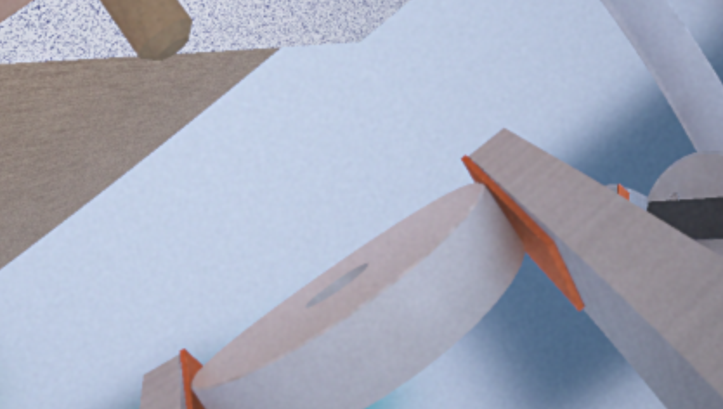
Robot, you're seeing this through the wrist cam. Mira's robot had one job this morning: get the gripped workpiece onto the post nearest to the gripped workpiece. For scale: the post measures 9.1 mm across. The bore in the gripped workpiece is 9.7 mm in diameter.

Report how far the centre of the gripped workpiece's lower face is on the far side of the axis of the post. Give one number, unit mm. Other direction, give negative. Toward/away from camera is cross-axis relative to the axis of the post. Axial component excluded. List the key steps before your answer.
Leading end at [337, 285], post at [173, 49]
Gap along the axis ≈ 38.4 mm
Pushed straight on, it lands at [169, 44]
Its miss has a component of 6.6 px nearer to the camera
Scale that way ≈ 1.95 px/mm
Offset = 6.6 / 1.95 = 3.4 mm
So: -3.4
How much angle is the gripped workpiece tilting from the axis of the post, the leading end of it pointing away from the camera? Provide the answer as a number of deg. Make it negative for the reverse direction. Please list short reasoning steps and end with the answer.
If it were straight, the gripped workpiece would be seen about 98° from end-on
It's seen about 98° from end-on
Its back end leans 98 - 98 = 0°
So: 0
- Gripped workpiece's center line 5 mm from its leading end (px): [358, 316]
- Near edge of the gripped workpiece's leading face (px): [353, 310]
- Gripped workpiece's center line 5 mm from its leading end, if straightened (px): [358, 316]
